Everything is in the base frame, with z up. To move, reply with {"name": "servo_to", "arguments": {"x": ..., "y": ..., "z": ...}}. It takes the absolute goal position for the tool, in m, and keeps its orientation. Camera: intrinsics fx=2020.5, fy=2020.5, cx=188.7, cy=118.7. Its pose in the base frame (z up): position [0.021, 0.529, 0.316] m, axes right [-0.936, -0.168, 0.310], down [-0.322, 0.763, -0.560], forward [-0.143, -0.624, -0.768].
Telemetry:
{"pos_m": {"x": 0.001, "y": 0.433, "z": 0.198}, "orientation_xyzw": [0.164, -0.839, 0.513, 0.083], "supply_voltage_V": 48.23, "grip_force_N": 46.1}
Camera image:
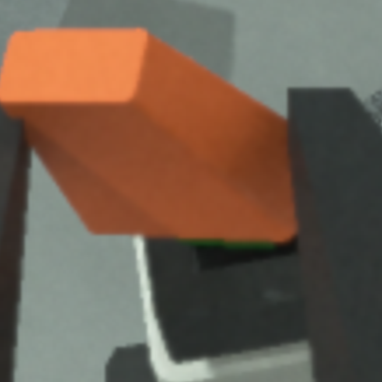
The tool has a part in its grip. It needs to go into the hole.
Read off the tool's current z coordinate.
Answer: 0.198
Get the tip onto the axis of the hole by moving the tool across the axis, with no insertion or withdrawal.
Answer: {"name": "servo_to", "arguments": {"x": 0.001, "y": 0.431, "z": 0.198}}
